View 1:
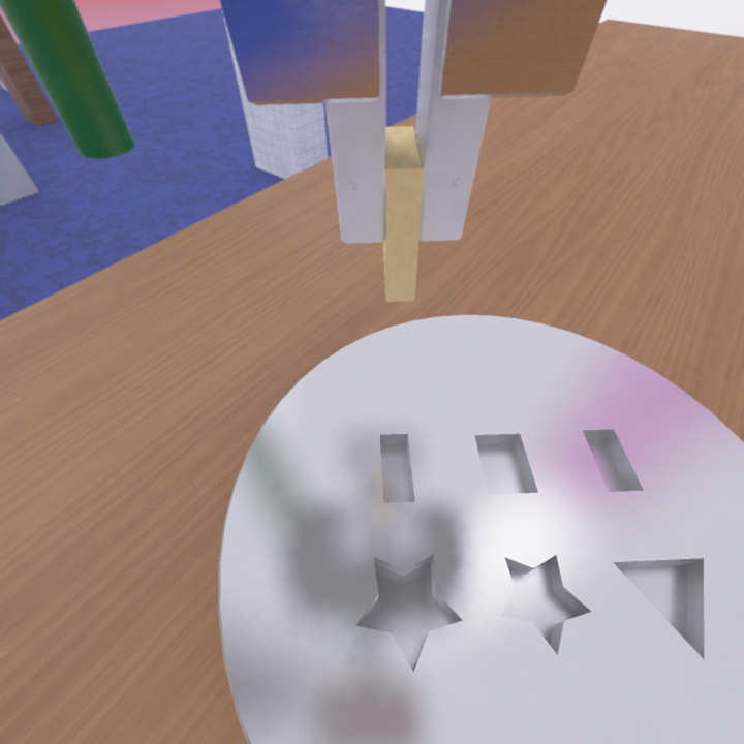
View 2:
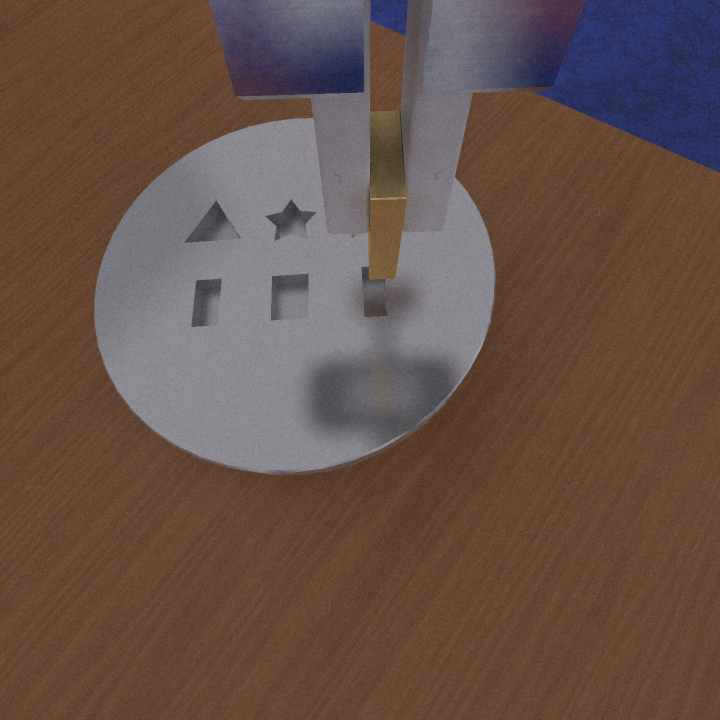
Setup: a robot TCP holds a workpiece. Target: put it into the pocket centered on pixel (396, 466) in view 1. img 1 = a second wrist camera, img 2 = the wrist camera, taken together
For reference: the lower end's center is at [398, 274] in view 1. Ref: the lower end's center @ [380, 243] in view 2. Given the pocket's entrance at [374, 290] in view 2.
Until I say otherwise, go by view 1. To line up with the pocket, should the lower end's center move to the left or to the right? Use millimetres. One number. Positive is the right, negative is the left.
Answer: 5
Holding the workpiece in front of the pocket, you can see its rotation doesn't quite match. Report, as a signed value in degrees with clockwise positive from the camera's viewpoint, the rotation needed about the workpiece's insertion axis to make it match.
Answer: -2 degrees
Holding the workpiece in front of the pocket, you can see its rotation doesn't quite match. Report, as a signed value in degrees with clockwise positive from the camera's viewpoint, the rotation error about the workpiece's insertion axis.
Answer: +2 degrees
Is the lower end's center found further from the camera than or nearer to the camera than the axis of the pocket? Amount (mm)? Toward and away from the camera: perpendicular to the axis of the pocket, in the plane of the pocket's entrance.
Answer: further, 22 mm
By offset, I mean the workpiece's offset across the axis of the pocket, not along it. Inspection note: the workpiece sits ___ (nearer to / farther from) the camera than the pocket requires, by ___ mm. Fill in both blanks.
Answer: Farther from, 22 mm
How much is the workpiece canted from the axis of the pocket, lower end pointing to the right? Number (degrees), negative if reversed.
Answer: 2
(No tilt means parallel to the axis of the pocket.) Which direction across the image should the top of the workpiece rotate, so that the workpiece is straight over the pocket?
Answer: Right
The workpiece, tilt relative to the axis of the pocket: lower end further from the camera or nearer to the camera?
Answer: nearer
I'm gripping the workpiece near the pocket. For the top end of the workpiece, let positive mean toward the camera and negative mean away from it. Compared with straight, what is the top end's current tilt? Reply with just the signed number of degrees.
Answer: -2
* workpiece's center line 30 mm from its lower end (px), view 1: [401, 148]
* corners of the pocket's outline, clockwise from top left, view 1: [379, 434], [407, 433], [415, 501], [383, 503]
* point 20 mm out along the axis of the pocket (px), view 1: [399, 437]
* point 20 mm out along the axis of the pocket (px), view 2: [373, 265]
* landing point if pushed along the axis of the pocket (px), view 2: [380, 335]
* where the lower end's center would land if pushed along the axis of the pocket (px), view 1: [388, 413]
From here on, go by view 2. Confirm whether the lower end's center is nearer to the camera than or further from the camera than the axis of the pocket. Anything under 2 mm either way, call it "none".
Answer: nearer
